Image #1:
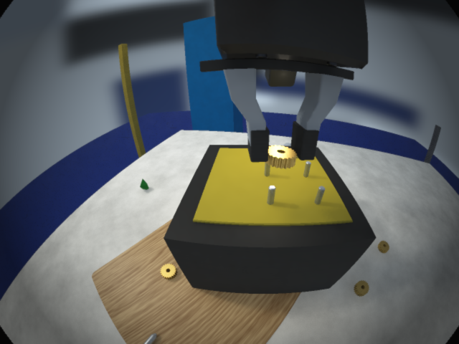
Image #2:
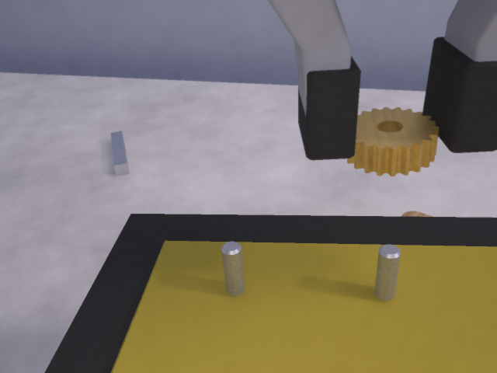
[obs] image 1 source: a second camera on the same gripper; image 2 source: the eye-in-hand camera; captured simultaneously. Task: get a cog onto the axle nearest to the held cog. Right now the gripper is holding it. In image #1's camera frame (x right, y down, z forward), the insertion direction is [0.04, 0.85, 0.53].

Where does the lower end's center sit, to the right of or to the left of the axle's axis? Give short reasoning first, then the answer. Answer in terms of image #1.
Lower end at [279, 161], axle at [272, 187]
Gap along the axis ≈ 25.7 mm
Pushed straight on, it lands at [275, 191]
Its miss has a component of 3.9 px to the right
Scale that way ≈ 1.3 px/mm
Offset = 3.9 / 1.3 = 3.0 mm
Final answer: Right
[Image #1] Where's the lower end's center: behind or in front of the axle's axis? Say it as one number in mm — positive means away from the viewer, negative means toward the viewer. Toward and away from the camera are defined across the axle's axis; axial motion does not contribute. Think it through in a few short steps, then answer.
Image #1: lower end at [279, 161], axle at [272, 187]
Image #2: lower end at [388, 152], axle at [390, 249]
Let g be the gap along the axis, d the offset away from image #1's camera, and s the offset to the right in image #1
s ≈ 3.0 mm
In image #1 it looks 17.7 mm out along the axis: 0.8 g + 0.59 d - 0.01 s = 17.7
In image #2 it looks 23.0 mm out along the axis: 0.77 g - 0.64 d - 0.02 s = 23.0
Solving: g = 25.8 mm, d = -5.0 mm
Final answer: -5.0
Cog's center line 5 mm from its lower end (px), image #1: [280, 154]
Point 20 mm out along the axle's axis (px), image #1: [274, 164]
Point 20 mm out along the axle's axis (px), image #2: [398, 184]
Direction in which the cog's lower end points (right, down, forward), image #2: [0.12, 0.83, 0.55]
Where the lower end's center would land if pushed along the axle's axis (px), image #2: [379, 235]
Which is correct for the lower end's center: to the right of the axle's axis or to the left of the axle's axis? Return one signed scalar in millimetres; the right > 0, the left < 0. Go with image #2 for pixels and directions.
-3.1
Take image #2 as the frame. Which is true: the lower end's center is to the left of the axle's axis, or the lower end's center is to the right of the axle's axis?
Left
